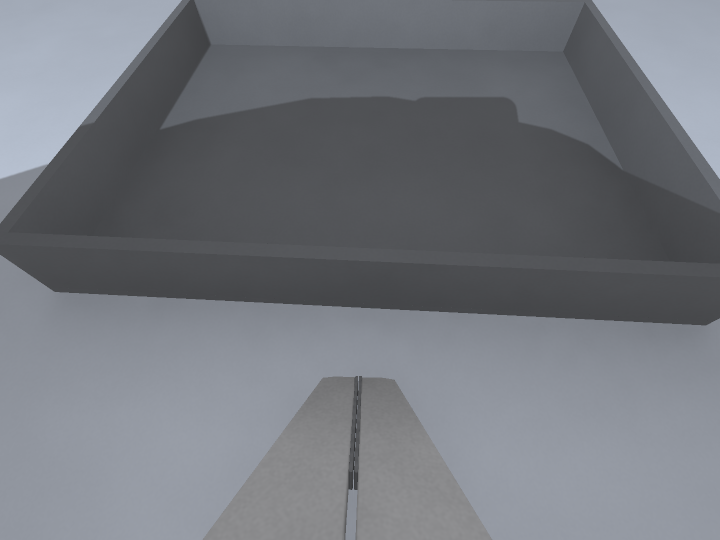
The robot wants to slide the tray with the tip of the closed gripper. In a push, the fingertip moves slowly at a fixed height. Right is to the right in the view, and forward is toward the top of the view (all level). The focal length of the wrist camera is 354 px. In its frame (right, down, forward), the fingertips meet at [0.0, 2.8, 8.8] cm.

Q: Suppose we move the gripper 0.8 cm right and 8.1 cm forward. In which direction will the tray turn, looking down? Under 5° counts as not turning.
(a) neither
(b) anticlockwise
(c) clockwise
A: a
